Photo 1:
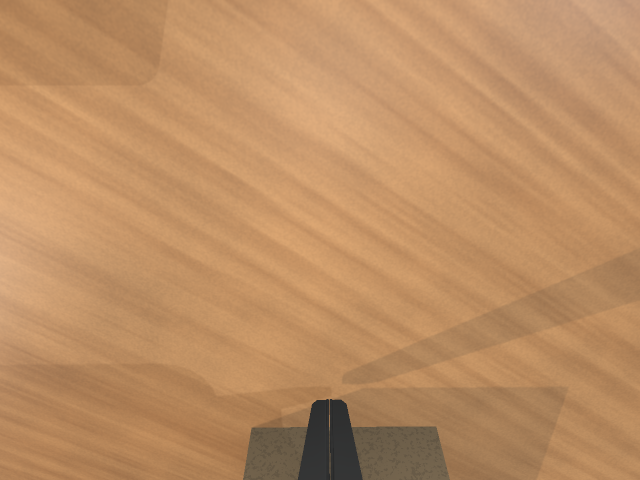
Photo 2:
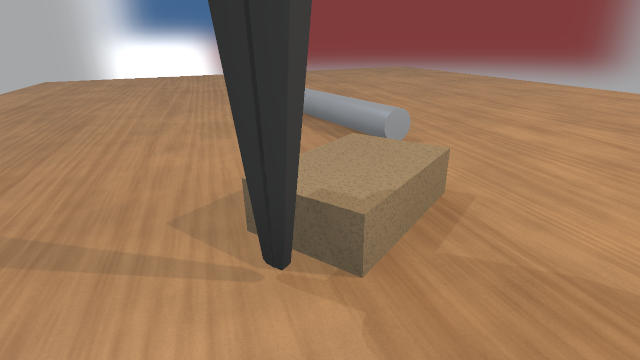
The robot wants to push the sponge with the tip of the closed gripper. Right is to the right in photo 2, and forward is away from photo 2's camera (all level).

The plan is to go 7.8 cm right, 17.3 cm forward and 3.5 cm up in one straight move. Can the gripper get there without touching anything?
No
